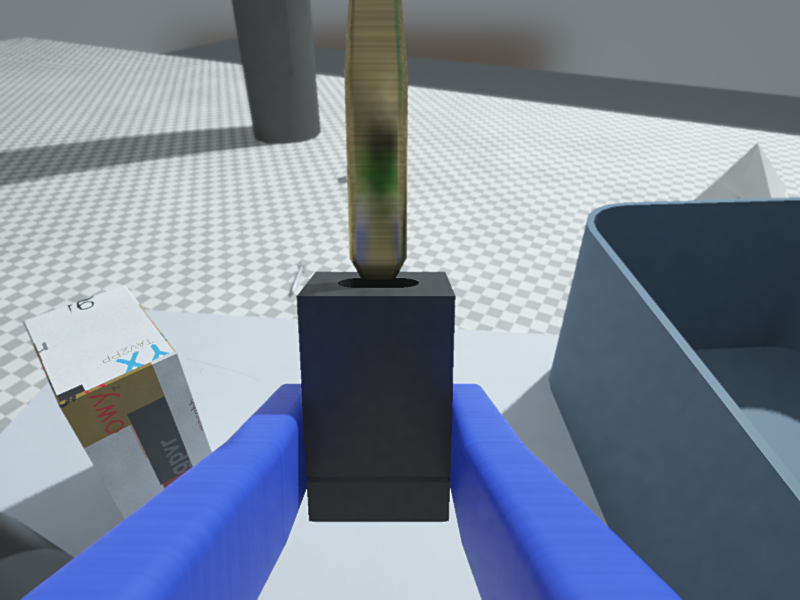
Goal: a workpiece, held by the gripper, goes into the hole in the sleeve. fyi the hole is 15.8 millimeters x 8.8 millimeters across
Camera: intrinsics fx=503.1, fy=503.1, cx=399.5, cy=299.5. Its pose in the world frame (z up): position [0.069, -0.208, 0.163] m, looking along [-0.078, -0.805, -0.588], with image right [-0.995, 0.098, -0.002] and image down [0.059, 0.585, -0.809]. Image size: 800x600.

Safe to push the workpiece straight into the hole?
Yes. It's lined up and straight, so guide it straight in.
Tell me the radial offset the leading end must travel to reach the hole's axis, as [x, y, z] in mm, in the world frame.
[0.0, 0.0, 0.0]
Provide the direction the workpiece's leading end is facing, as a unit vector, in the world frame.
[0.04, 0.36, -0.93]
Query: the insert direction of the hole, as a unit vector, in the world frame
[0.04, 0.36, -0.93]
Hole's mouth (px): (378, 282)
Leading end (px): (378, 278)
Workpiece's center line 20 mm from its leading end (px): (377, 171)
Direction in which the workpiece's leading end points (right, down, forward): [0.00, 0.97, 0.26]
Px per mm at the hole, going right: 5.1
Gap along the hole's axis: 0.9 mm
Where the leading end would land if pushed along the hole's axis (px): (378, 282)
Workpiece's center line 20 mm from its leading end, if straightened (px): (377, 171)
